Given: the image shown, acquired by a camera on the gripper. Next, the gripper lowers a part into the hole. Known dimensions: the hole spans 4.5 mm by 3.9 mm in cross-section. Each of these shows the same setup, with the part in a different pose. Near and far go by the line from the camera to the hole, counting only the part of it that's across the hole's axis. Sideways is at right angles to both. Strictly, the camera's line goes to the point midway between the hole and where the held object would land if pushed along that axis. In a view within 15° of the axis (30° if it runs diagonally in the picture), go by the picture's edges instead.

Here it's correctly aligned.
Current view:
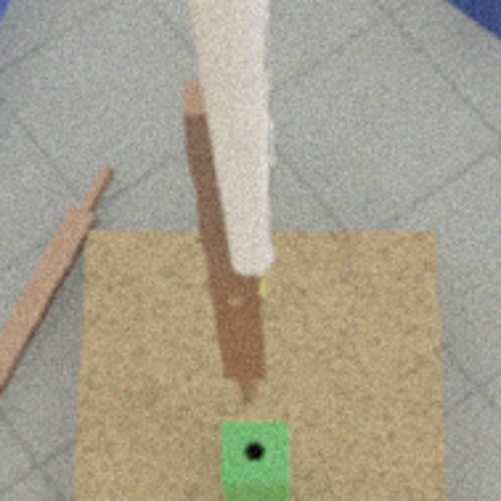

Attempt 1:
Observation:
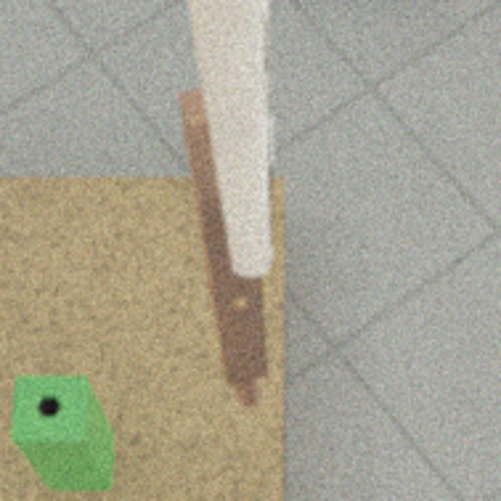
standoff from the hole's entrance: 9.3 mm

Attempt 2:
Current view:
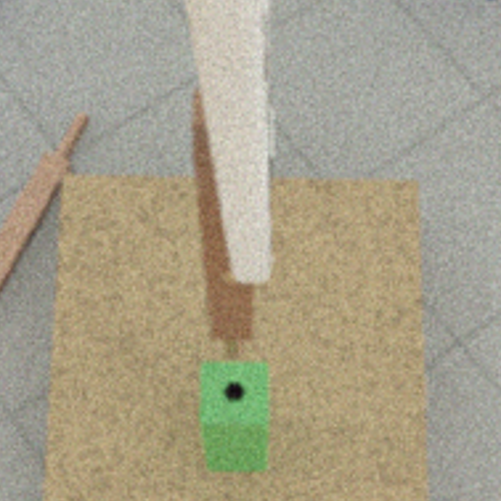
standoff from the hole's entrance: 22.9 mm

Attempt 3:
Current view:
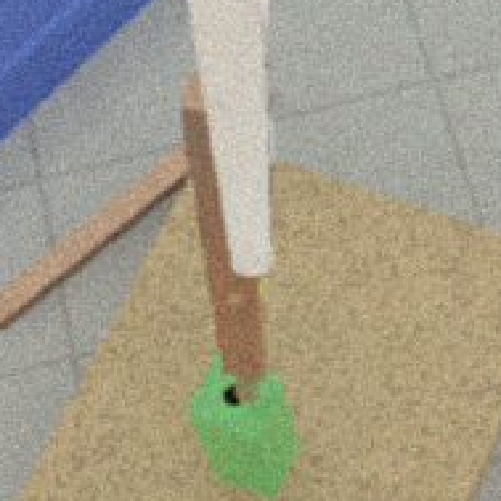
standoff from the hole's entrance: 2.5 mm

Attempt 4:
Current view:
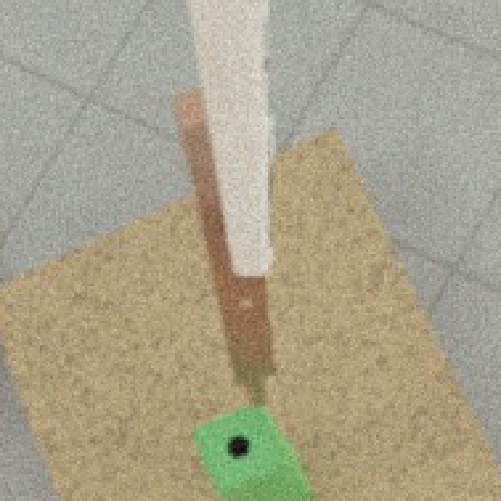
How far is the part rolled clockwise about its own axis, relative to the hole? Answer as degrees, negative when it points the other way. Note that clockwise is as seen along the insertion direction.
4
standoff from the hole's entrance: 1.9 mm

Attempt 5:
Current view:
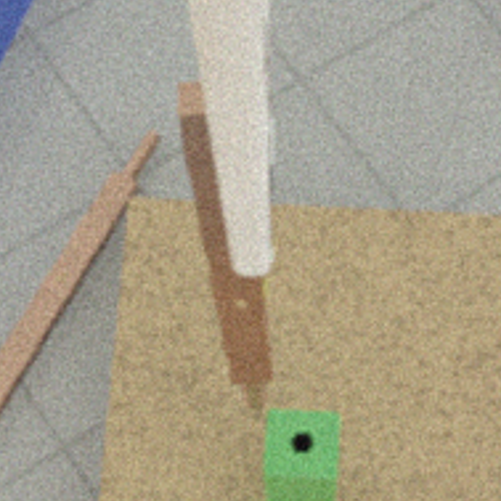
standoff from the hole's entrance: 10.8 mm

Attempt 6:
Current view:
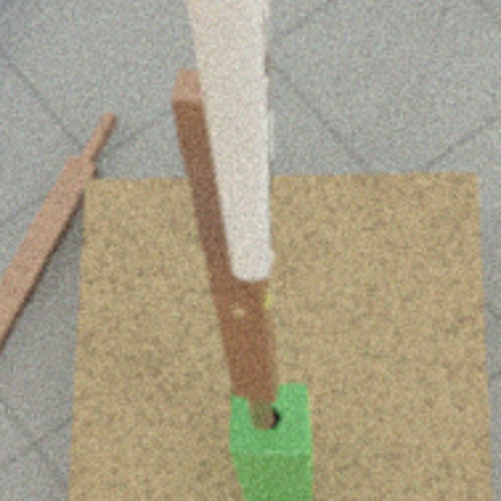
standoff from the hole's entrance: 0.5 mm
